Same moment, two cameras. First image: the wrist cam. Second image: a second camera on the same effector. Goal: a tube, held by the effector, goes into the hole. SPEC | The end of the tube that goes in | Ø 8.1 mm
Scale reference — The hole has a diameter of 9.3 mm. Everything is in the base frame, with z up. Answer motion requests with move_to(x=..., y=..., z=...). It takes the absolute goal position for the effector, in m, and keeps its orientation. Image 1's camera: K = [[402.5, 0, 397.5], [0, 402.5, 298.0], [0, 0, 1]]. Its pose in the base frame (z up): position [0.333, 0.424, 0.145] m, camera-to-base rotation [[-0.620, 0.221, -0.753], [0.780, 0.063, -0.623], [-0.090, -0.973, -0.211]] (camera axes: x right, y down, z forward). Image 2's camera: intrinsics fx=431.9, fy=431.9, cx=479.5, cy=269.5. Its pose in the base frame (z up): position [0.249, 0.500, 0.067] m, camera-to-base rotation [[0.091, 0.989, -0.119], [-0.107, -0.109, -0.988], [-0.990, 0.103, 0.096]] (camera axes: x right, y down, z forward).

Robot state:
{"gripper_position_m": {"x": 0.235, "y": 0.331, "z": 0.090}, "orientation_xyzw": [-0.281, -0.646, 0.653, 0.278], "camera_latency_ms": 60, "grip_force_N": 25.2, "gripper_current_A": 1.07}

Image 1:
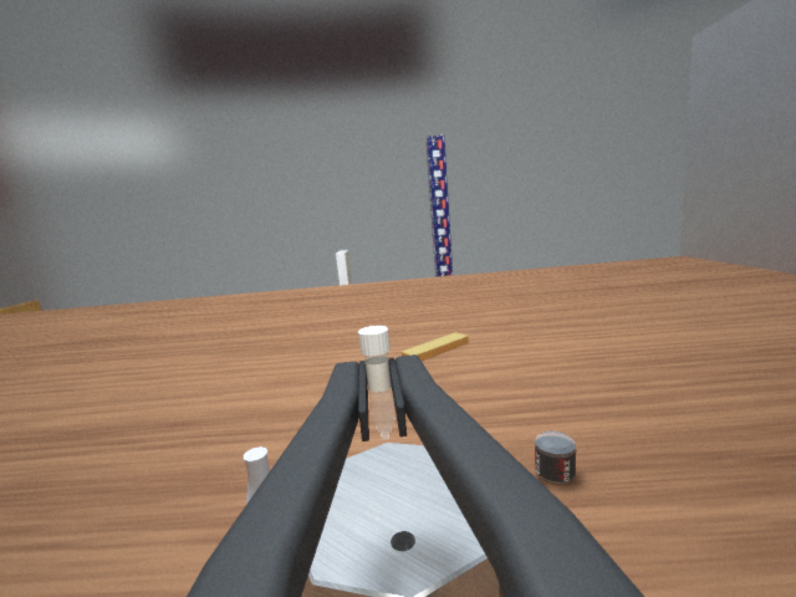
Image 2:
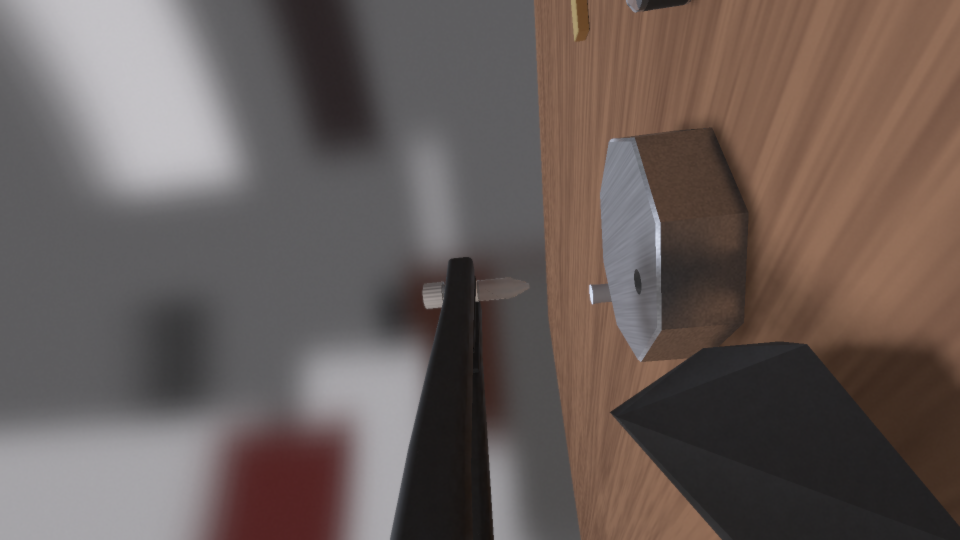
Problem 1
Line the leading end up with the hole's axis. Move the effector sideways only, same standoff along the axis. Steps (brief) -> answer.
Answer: Now at {"x": 0.235, "y": 0.331, "z": 0.090}
Move by {"x": 0.003, "y": 0.006, "z": 0.000}
x: 0.235 + 0.003 = 0.238
y: 0.331 + 0.006 = 0.337
z: 0.090 + 0.000 = 0.090
=> move_to(x=0.238, y=0.337, z=0.090)
